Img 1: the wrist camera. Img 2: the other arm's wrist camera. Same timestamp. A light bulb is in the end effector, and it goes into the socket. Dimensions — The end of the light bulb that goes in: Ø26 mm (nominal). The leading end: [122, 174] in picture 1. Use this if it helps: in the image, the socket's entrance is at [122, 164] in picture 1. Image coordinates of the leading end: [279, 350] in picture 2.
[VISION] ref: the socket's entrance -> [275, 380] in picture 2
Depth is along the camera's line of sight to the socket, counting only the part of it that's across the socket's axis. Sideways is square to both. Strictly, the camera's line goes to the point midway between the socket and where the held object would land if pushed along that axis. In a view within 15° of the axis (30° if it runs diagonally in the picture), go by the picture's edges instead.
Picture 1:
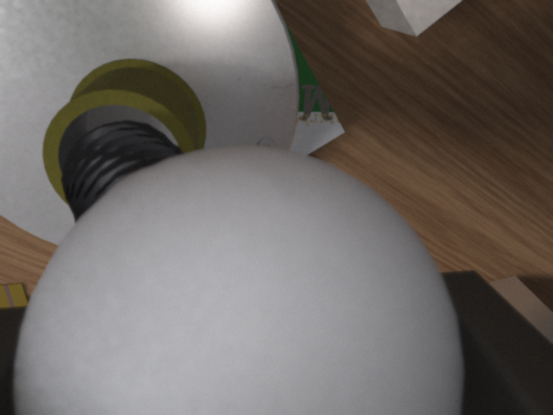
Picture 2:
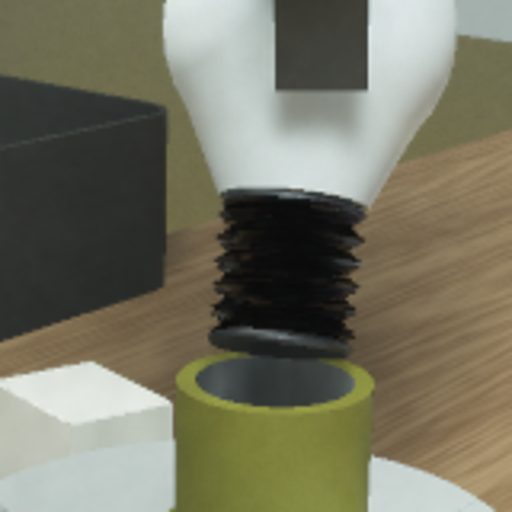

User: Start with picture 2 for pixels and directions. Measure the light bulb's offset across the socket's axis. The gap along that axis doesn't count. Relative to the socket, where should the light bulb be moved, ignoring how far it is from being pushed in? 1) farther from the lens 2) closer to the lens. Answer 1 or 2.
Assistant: 2
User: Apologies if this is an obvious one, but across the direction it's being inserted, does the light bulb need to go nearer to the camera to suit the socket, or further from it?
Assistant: nearer
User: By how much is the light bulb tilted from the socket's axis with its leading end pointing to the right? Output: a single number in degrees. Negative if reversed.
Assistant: -3.6
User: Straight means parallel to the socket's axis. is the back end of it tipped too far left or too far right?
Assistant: right
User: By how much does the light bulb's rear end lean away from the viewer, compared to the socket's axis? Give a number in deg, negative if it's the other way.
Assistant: 24.4
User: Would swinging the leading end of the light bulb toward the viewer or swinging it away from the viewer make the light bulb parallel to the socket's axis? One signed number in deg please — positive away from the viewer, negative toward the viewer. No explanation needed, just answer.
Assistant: 24.4
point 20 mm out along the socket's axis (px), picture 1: [103, 202]
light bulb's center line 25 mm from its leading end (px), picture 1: [161, 228]
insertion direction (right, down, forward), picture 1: [-0.13, -0.46, 0.88]
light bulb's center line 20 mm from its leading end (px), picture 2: [290, 236]
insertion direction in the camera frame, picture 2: [-0.05, 0.95, 0.30]
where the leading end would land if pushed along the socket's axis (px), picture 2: [279, 378]
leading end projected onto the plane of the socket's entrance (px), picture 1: [126, 166]
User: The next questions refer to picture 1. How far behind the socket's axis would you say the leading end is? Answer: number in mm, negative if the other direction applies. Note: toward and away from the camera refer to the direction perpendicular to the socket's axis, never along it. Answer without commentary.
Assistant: 0.0
